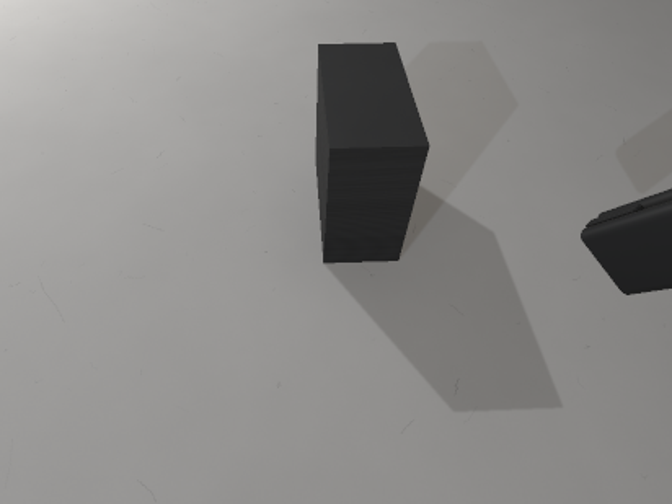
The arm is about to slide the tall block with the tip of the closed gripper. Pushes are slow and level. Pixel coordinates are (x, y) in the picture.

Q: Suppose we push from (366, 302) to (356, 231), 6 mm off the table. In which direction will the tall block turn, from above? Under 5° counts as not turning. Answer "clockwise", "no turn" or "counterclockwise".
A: no turn

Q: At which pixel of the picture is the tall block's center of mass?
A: (359, 154)

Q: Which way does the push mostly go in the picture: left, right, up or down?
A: up
